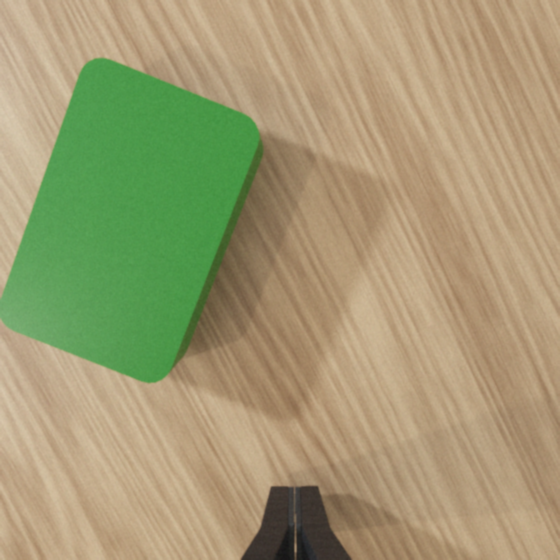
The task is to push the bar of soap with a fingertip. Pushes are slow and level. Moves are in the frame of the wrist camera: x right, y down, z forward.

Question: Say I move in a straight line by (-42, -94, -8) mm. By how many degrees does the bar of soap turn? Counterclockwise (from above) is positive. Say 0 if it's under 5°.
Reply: 0
